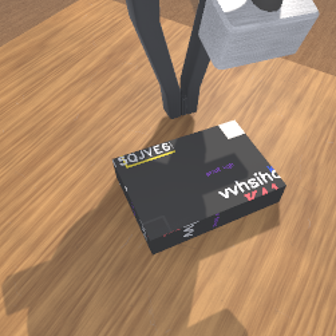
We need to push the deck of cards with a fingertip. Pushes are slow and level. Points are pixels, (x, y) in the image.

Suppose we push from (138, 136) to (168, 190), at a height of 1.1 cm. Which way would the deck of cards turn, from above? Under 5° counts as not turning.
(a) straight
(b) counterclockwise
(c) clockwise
b
